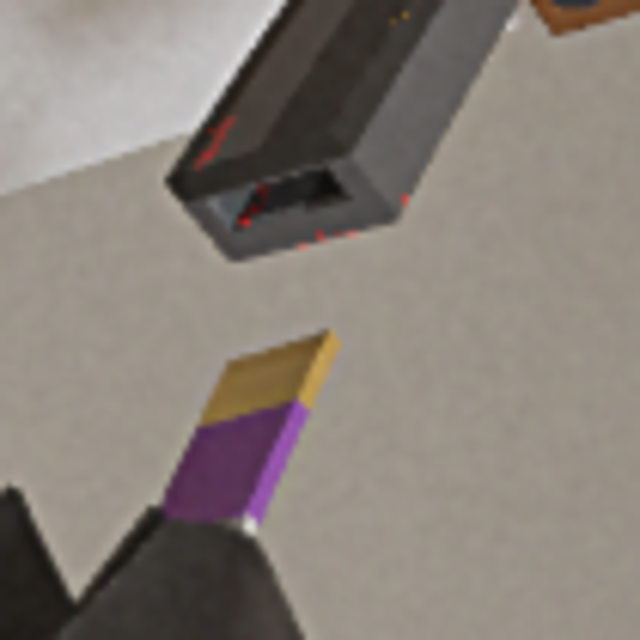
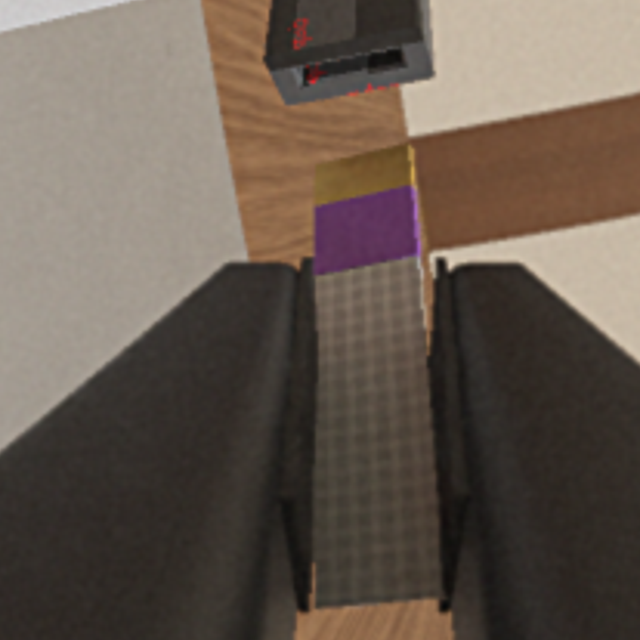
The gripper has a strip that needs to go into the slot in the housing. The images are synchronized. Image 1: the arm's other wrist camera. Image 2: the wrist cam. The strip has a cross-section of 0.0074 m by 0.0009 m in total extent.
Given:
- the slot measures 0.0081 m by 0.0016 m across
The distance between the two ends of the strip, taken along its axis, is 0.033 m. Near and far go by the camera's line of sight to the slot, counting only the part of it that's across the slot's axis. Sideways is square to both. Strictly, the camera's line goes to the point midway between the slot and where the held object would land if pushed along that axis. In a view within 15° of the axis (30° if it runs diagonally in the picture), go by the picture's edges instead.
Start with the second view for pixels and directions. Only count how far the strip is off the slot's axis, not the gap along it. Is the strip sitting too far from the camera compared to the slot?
Yes

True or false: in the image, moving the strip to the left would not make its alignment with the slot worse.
True

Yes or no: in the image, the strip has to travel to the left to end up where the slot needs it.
Yes

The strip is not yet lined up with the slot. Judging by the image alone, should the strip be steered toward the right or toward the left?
Toward the left

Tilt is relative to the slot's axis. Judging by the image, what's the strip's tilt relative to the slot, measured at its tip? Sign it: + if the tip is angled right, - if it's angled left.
-2°

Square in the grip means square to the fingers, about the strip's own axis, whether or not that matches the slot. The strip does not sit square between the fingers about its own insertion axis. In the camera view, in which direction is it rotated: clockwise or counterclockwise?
Counterclockwise

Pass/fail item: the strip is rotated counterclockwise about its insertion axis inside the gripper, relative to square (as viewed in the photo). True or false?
True
